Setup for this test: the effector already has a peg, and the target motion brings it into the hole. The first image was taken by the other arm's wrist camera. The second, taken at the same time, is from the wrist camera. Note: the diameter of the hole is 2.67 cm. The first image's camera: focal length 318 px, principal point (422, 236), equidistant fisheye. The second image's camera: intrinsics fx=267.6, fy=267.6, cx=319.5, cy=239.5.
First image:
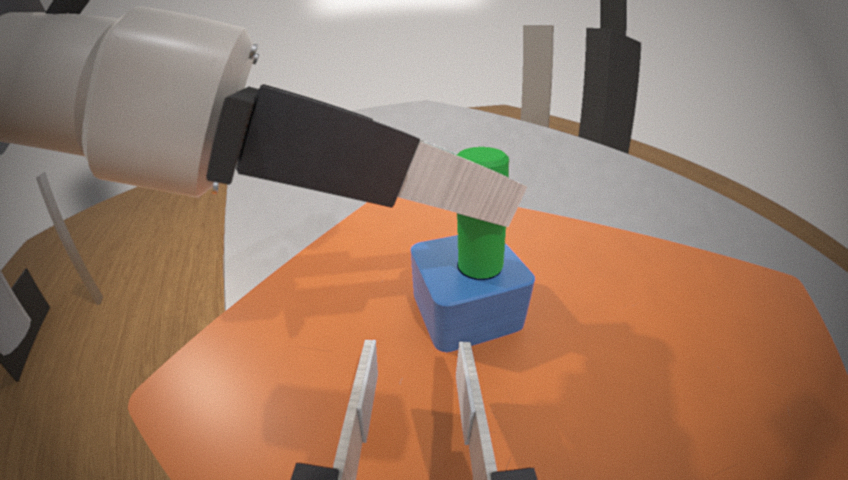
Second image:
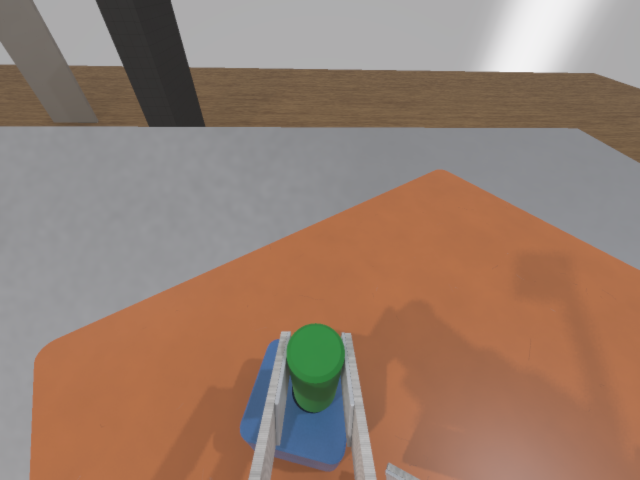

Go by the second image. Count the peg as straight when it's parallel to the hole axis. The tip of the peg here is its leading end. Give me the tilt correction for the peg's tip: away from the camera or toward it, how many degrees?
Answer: Toward the camera, 3°
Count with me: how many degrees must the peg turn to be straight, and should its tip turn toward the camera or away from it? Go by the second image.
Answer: 3 degrees, toward the camera.
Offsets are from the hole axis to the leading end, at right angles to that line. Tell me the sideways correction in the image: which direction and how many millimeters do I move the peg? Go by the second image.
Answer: Left, 1.2 mm
